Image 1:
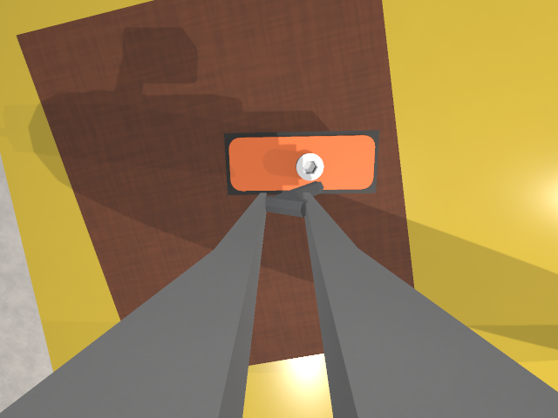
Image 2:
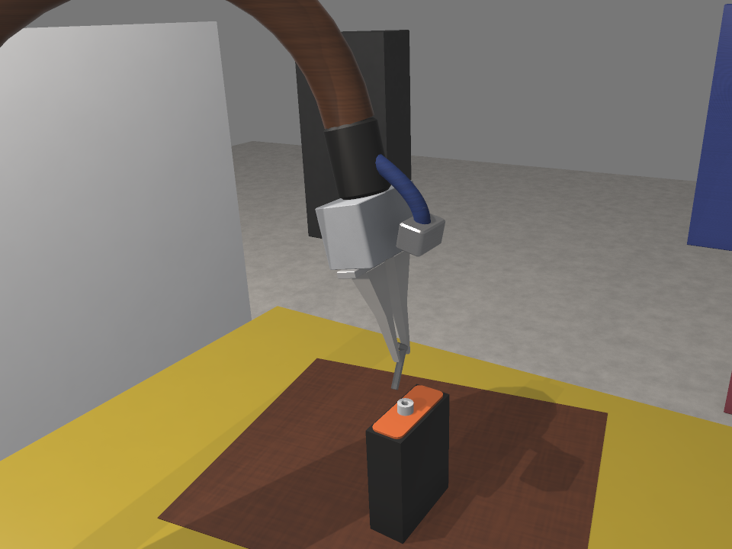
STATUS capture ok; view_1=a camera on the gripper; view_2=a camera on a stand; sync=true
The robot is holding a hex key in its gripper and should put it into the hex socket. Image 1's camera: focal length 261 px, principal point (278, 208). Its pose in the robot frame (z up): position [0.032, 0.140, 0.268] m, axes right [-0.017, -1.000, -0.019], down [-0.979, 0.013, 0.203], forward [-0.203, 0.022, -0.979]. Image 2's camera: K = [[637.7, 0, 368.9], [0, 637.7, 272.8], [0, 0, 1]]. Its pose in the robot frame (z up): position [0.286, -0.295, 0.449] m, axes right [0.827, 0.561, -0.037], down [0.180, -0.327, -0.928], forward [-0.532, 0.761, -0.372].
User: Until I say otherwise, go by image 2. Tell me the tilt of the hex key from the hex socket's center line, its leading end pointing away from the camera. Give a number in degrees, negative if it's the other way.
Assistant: -31

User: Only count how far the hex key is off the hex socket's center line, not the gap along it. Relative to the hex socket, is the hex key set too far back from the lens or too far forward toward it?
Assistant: Too far back from the lens, 2.5 mm.

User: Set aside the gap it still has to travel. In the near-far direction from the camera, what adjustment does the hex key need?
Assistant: Move it nearer the camera.

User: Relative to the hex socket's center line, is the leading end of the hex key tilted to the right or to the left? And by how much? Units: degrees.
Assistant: left, 14°

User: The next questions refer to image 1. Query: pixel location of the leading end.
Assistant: (318, 186)

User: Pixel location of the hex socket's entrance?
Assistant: (310, 167)

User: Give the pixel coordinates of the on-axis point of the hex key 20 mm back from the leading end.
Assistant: (298, 194)

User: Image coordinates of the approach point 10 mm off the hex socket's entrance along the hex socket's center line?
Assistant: (312, 167)

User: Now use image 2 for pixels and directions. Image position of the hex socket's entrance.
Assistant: (405, 402)

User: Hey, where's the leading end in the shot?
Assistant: (394, 389)

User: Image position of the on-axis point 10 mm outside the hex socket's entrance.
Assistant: (405, 393)

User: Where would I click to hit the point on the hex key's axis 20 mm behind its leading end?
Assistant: (399, 367)

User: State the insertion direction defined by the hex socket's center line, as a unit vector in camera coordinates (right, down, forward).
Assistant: [0.04, 0.93, 0.37]

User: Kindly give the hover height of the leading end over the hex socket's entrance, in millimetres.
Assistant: 12.8 mm

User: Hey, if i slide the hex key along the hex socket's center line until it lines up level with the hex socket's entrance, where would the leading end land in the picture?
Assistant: (394, 401)

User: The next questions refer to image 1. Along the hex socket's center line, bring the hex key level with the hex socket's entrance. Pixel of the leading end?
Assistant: (315, 184)

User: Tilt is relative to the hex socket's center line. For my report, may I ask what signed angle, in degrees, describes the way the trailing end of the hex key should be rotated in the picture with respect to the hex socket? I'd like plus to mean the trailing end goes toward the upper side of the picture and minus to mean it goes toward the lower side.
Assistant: +5°

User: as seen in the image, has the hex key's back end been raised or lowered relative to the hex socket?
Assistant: it's been lowered.
